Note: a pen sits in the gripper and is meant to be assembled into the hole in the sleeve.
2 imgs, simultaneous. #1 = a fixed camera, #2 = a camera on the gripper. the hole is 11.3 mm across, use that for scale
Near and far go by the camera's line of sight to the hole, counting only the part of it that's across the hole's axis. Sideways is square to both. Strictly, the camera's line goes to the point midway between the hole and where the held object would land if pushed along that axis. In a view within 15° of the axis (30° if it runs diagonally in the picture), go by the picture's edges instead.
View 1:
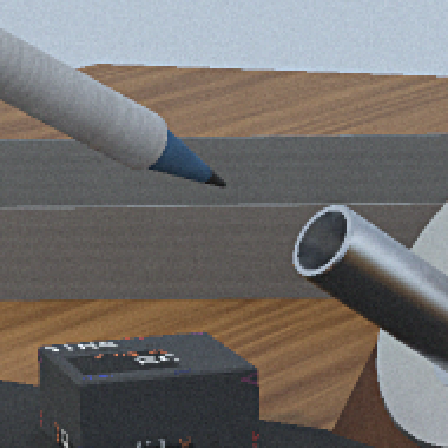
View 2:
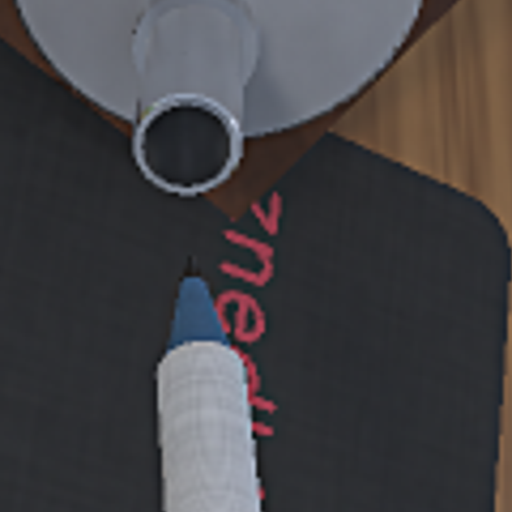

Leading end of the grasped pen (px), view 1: [224, 184]
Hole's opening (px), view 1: [322, 240]
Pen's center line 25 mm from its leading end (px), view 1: [125, 131]
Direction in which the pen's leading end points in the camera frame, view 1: [0.63, 0.29, 0.72]
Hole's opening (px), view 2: [186, 146]
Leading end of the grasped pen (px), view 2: [190, 258]
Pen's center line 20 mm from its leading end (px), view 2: [200, 372]
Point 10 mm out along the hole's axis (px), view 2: [183, 176]
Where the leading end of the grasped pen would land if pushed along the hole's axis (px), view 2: [196, 175]
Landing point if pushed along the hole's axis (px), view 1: [329, 255]

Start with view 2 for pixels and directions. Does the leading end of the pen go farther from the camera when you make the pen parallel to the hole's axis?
Yes

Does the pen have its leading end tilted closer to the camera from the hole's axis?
Yes

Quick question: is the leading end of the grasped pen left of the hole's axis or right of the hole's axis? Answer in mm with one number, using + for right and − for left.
1.6

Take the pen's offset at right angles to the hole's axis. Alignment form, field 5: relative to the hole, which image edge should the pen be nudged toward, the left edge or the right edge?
Left edge

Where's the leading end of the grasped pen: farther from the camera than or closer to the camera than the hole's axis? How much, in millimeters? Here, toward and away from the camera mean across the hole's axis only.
4.0 mm farther

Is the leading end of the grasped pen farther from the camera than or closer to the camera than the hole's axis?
Farther

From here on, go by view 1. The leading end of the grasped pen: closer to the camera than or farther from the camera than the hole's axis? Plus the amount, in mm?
4.1 mm closer
